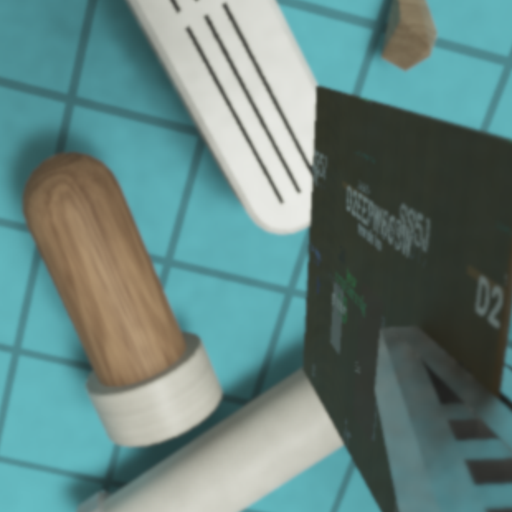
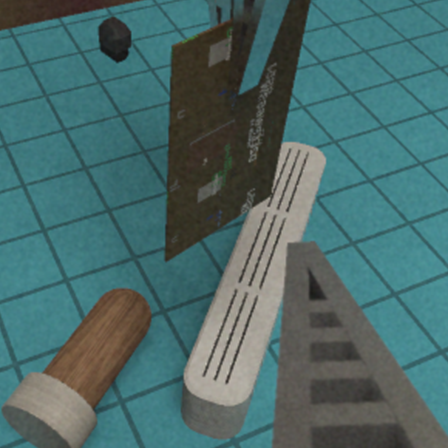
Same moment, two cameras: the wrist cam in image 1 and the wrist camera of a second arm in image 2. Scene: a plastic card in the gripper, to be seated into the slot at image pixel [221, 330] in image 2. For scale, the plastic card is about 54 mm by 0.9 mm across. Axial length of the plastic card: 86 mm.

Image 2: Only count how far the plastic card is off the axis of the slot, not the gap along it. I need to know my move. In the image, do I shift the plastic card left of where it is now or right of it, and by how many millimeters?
Right of it, 6.2 mm

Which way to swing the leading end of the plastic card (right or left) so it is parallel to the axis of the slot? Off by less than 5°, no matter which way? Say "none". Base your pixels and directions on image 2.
none

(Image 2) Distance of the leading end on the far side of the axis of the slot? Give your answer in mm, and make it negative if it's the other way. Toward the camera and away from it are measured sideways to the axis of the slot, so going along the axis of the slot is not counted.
-11.4

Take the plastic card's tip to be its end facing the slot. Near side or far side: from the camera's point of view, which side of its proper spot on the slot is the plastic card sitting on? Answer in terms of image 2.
Near side

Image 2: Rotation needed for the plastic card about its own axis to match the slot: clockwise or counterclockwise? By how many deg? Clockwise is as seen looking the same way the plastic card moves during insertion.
counterclockwise, 30°

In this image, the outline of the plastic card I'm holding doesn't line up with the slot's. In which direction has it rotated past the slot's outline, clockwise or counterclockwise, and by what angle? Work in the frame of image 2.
Clockwise, 30°.
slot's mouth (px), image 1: (236, 118)
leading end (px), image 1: (310, 235)
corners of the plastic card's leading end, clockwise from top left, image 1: (315, 93), (320, 93), (307, 362), (302, 362)
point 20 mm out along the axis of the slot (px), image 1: (247, 126)
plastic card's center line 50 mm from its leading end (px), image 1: (386, 316)
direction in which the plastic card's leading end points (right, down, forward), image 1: [0.00, -0.37, 0.93]
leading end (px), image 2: (220, 227)
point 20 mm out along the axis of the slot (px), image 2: (224, 306)
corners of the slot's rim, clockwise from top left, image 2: (235, 290), (237, 290), (205, 375), (202, 374)
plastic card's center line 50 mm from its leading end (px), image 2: (233, 119)
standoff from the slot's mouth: 85.1 mm
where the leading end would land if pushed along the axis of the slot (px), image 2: (205, 348)
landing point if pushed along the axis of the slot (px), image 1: (245, 165)
